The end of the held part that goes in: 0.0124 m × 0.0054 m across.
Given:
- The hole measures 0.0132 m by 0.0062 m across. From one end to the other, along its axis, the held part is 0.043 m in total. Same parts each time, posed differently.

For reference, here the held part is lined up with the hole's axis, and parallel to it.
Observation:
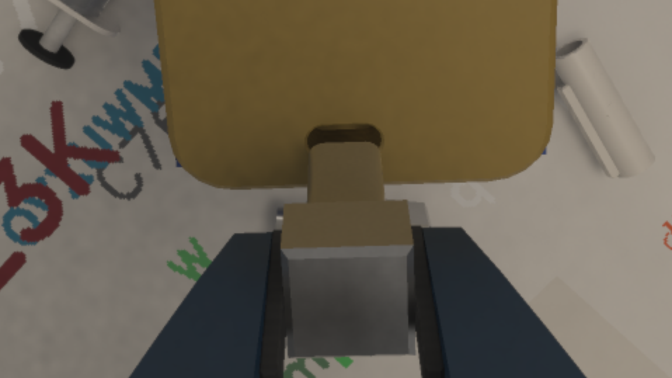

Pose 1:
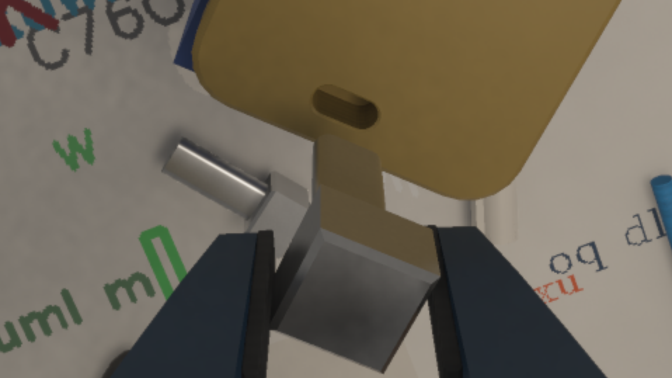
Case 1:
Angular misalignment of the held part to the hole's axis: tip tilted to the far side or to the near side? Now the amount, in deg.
0°
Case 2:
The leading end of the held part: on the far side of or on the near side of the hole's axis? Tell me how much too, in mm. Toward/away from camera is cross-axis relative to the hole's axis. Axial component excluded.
0.0 mm
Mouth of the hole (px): (345, 108)

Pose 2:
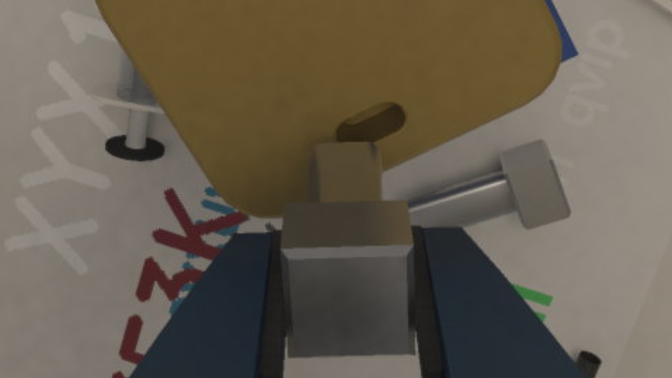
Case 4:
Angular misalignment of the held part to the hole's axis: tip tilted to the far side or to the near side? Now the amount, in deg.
0°
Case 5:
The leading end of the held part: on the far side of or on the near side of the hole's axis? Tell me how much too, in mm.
1.7 mm to the far side
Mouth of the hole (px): (370, 127)

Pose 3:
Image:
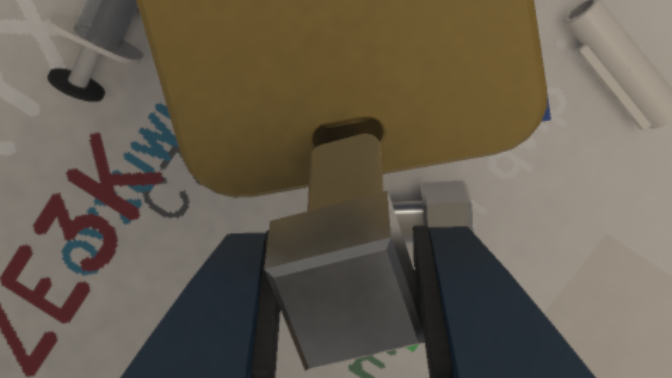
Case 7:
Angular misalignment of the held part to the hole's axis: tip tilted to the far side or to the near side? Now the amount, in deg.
1° to the near side
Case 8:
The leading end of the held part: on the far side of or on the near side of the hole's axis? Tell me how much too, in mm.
2.7 mm to the near side
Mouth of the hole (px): (347, 136)

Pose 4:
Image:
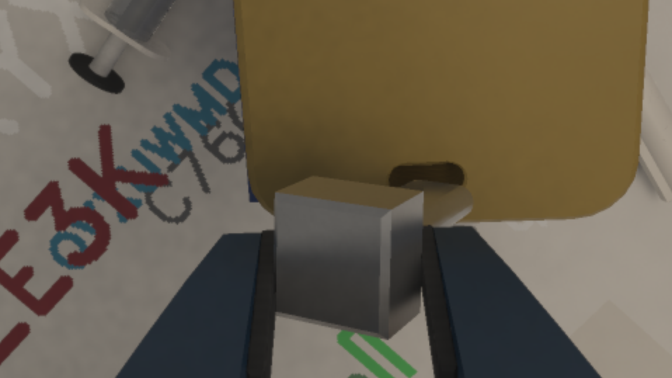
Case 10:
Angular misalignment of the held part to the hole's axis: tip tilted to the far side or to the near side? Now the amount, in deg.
21° to the far side
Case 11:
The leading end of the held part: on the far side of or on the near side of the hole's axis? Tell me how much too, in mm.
1.0 mm to the far side
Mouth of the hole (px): (426, 180)

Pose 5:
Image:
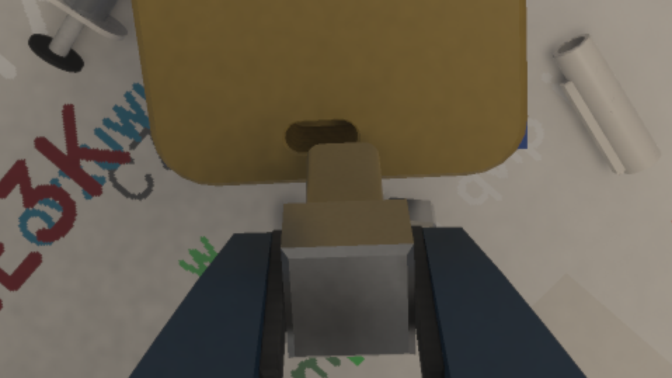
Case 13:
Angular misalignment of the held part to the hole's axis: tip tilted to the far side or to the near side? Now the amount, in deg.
0°
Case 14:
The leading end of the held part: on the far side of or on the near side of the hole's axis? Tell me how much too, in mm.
0.9 mm to the near side
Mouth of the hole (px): (321, 137)

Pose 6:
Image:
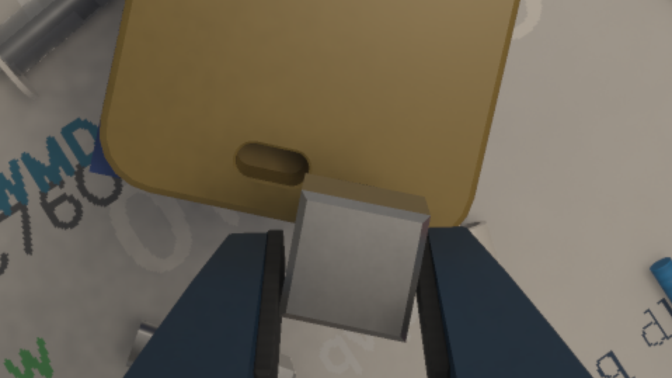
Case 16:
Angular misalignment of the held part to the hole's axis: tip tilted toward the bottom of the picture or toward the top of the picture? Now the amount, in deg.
1° down
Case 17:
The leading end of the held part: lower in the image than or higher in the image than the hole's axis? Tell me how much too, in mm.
5.1 mm lower
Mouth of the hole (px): (272, 165)

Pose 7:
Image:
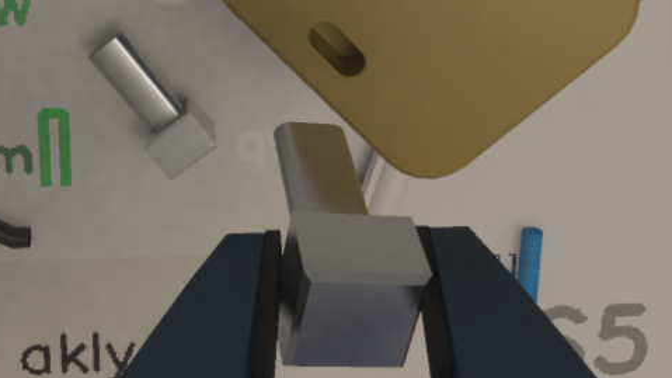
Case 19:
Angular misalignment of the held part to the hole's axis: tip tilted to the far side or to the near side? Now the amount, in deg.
10° to the near side
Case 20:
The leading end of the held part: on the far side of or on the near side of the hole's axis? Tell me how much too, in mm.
4.2 mm to the far side
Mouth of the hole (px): (336, 50)
